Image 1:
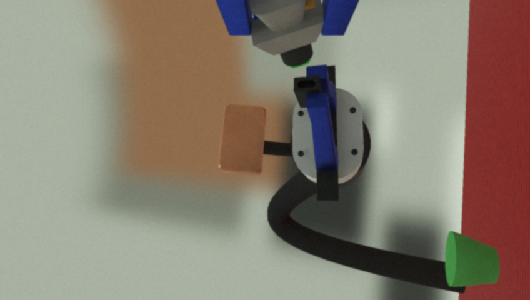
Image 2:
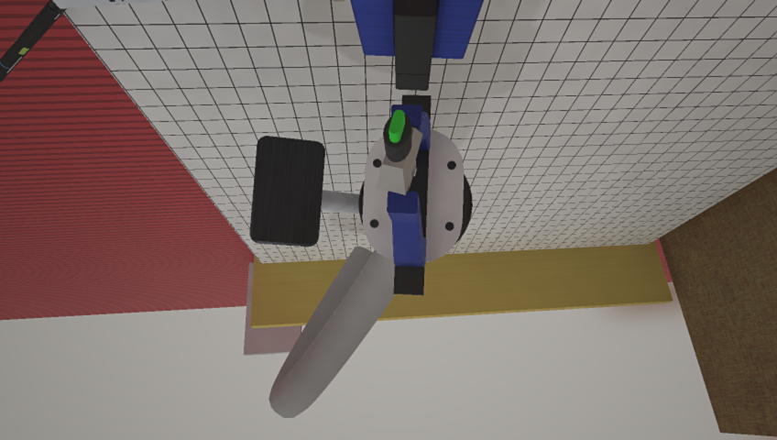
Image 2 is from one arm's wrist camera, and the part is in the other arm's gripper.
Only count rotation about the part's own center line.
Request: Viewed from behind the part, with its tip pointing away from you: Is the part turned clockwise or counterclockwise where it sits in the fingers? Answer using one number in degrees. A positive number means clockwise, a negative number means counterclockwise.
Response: -12.0
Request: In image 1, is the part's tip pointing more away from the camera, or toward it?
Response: Away
